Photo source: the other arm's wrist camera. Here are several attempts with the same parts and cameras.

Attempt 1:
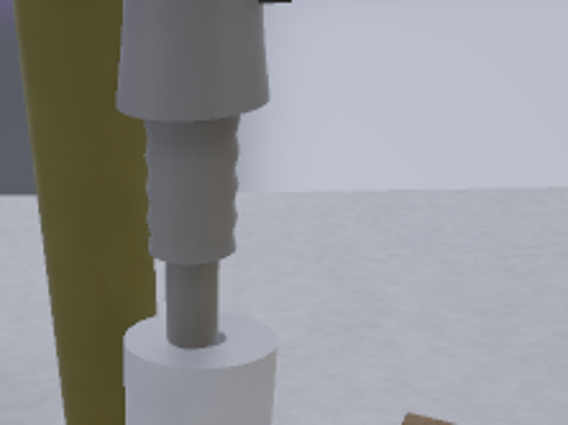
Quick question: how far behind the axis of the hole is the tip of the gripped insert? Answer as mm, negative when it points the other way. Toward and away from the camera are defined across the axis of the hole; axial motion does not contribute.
-7

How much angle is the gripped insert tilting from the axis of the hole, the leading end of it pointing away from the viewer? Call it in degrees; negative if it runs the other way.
6

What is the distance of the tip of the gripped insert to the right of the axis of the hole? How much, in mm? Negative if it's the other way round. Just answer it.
-1

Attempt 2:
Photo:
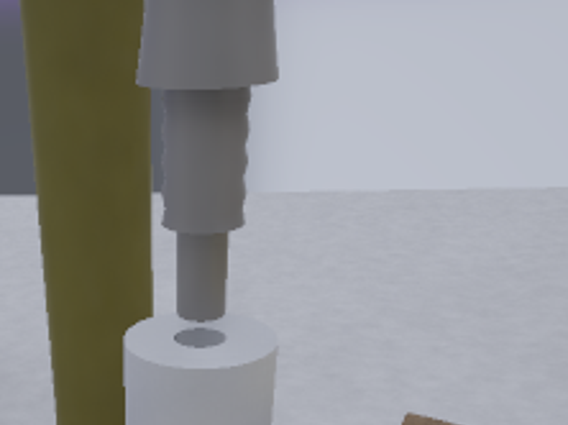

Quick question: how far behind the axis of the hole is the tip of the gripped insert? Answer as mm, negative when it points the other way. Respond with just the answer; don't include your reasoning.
0

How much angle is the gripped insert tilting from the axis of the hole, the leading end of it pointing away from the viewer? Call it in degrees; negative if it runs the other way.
0

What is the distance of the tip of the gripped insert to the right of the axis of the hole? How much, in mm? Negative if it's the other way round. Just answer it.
0

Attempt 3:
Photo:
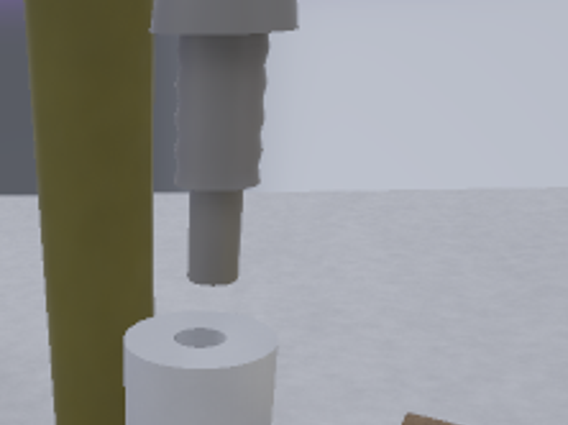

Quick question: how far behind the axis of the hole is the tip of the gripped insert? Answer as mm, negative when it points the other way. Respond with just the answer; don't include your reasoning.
-1

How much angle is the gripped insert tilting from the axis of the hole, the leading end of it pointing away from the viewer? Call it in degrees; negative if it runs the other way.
-1

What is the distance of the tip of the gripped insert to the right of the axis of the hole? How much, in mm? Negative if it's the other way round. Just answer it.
1

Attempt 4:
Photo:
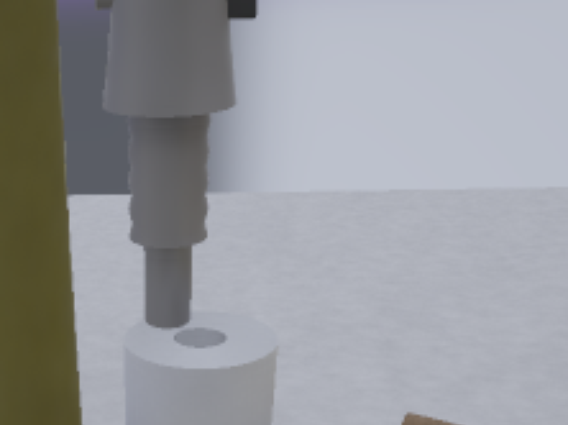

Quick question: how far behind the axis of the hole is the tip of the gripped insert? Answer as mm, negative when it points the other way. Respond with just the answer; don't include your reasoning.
6

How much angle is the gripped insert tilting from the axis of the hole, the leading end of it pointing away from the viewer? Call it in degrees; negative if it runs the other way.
2

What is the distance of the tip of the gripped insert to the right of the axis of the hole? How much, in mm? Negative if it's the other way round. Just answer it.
-4

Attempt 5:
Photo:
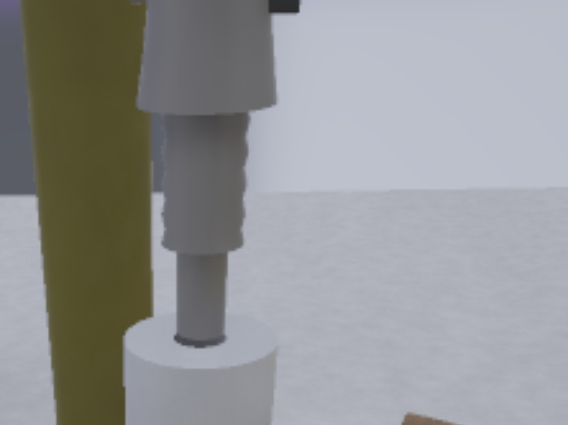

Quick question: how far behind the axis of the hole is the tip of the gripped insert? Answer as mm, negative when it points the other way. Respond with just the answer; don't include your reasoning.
0

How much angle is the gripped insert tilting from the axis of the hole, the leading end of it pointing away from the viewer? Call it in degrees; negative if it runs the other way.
0

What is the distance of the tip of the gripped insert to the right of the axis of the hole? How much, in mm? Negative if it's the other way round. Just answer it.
0

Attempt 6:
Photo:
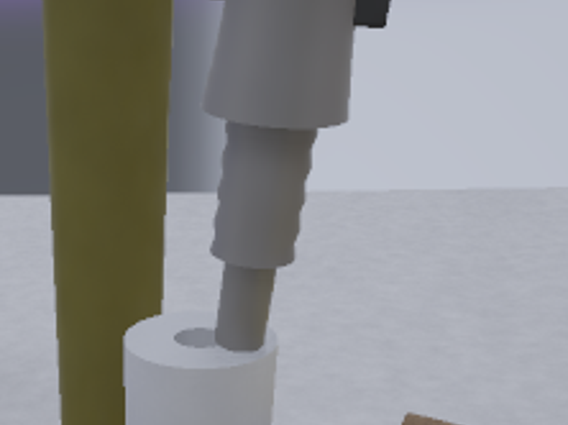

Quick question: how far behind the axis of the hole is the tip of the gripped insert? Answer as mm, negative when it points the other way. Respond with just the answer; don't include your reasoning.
-3

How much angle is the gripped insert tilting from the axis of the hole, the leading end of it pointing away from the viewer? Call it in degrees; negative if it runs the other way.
3

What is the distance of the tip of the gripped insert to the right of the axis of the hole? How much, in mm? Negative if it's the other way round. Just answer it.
5

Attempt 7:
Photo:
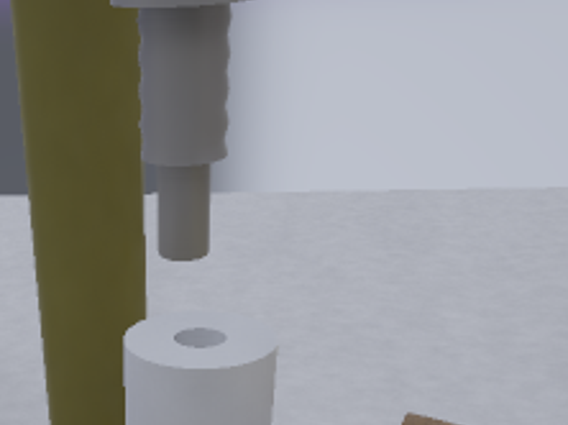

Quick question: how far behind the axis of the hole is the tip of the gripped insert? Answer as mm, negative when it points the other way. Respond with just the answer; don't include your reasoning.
-1

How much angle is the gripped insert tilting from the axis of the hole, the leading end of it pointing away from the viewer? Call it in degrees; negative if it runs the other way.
2

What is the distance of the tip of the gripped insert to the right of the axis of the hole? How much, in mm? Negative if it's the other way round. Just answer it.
-2

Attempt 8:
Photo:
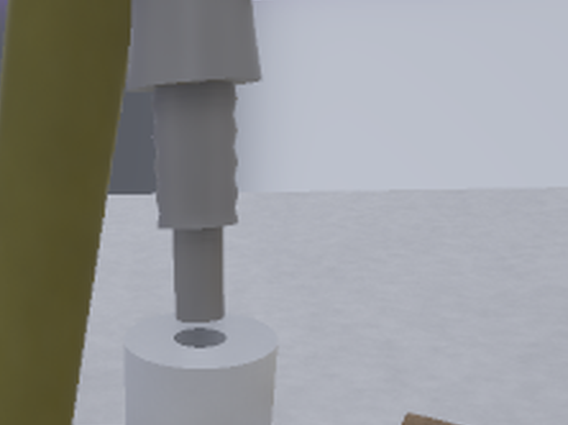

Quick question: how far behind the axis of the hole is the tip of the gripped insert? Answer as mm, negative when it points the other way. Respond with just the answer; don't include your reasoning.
0

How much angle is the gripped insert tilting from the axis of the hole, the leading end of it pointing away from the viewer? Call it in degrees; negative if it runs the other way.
-10

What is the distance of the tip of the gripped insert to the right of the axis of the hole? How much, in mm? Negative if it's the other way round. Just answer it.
0
